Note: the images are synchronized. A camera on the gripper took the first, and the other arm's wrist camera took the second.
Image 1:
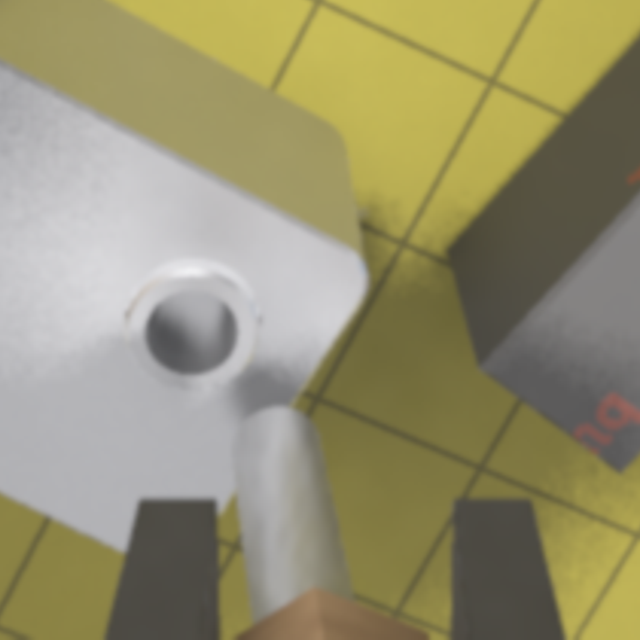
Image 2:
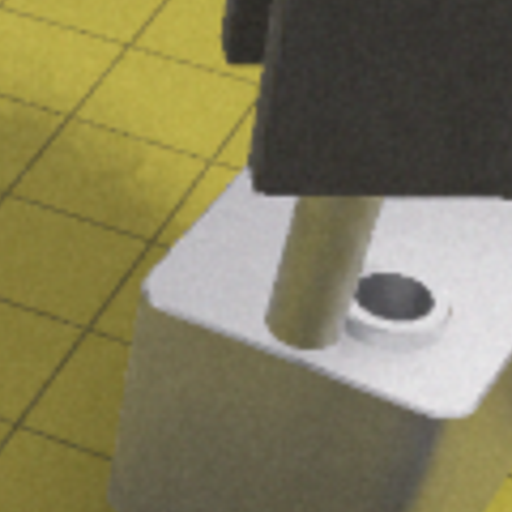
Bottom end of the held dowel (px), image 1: (276, 447)
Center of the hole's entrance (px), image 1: (191, 333)
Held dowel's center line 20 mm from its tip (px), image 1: (300, 588)
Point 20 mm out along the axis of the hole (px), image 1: (185, 465)
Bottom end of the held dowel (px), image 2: (304, 323)
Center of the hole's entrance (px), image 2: (393, 297)
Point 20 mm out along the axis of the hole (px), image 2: (437, 128)
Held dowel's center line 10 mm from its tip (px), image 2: (326, 245)
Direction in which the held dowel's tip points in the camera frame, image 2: [-0.02, 0.67, 0.74]
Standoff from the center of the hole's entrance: 1.8 mm
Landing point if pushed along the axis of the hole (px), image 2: (300, 338)
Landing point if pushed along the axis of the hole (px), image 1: (275, 435)
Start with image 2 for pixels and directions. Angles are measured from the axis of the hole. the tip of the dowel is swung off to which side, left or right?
left
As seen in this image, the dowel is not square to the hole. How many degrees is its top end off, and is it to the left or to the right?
2.4 degrees, to the right
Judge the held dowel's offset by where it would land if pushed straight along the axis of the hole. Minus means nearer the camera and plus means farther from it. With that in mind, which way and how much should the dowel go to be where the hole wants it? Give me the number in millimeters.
+9.5 mm
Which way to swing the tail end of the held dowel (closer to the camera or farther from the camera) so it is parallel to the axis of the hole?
Farther
